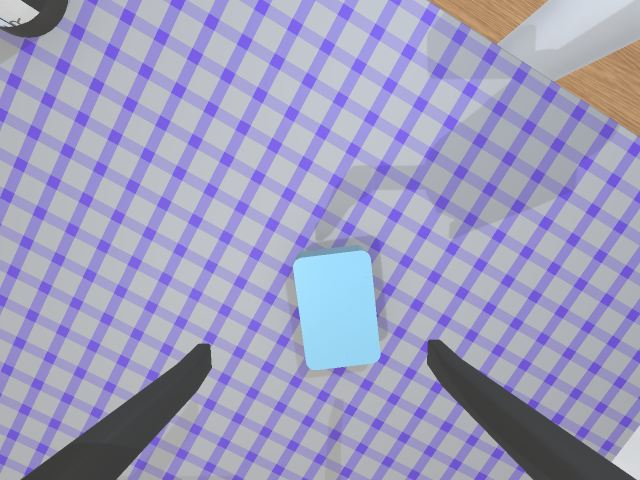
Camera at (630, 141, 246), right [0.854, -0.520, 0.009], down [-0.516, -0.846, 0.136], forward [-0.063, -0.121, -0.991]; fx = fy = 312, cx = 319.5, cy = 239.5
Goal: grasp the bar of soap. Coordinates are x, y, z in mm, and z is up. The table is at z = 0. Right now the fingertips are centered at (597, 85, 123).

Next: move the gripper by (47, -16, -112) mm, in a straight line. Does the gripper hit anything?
Yes.

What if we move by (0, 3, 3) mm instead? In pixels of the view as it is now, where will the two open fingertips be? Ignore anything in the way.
(204, 353) and (425, 349)

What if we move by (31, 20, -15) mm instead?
(254, 269) and (454, 266)
